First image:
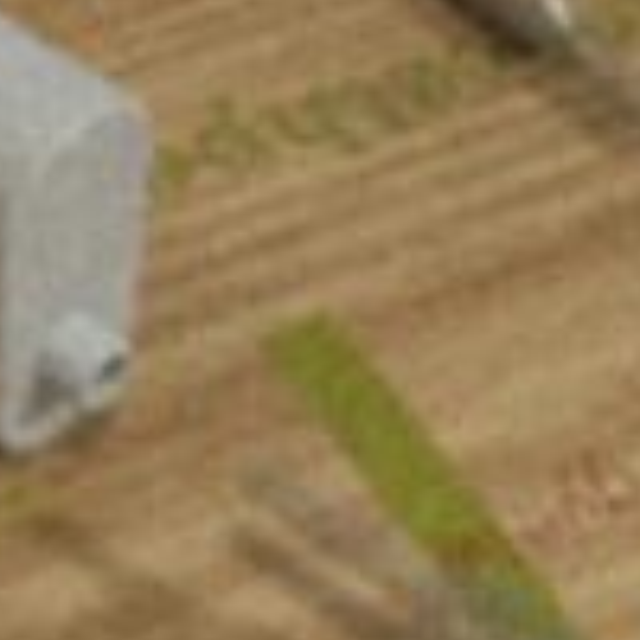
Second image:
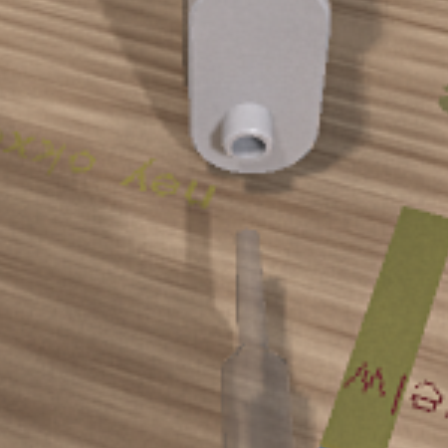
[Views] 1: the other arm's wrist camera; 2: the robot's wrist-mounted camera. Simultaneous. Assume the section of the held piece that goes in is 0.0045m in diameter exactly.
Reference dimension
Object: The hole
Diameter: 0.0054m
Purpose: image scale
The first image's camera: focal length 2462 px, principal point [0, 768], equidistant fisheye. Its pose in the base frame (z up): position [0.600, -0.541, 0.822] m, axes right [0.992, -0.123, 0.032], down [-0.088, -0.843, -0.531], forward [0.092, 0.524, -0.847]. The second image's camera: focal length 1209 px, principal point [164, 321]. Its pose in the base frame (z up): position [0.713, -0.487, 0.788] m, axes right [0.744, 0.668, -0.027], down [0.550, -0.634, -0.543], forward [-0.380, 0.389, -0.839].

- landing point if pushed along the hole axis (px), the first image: [105, 372]
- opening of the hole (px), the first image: [107, 378]
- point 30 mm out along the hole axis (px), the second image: [250, 306]
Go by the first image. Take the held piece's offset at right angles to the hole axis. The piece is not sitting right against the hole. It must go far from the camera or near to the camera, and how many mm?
Far from the camera, by 1.2 mm.
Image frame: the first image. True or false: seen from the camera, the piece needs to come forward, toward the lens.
False
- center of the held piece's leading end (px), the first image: [252, 476]
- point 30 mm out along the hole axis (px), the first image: [351, 551]
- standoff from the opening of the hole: 18.3 mm
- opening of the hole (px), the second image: [248, 147]
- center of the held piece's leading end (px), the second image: [247, 236]
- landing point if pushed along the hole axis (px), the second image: [246, 142]
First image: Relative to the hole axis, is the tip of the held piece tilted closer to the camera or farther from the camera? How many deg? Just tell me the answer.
1 degree closer
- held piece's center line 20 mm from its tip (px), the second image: [253, 351]
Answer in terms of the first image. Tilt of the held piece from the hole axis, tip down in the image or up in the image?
down
